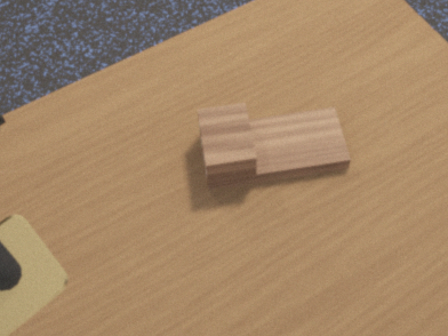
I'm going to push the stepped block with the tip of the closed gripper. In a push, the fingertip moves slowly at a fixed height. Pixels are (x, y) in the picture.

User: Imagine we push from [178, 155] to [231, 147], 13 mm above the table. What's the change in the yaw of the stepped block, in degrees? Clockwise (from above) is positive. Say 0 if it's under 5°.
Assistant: 0
